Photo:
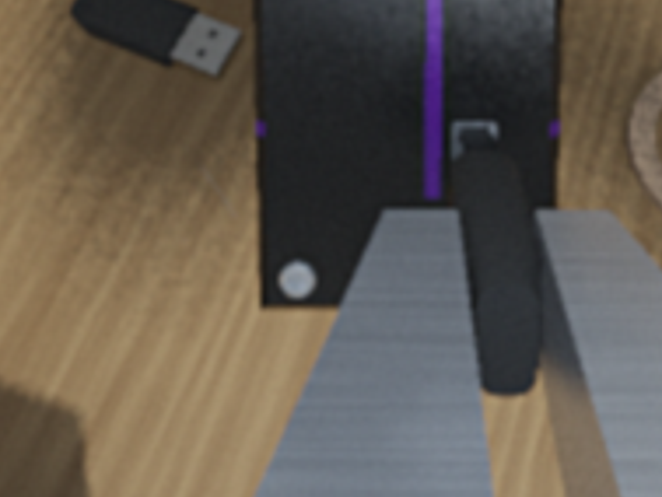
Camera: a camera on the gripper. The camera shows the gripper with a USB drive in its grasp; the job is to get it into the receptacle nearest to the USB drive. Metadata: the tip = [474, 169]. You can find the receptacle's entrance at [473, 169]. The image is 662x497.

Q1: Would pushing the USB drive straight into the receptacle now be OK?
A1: Yes. It's lined up and straight, so slide it straight in.

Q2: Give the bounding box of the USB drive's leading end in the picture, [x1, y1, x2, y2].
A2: [456, 125, 492, 213]

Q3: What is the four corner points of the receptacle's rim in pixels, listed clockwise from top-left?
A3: [455, 124], [492, 124], [491, 214], [455, 214]

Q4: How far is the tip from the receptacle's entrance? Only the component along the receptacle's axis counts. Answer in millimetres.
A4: 0 mm

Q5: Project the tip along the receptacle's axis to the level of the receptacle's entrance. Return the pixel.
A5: [474, 169]
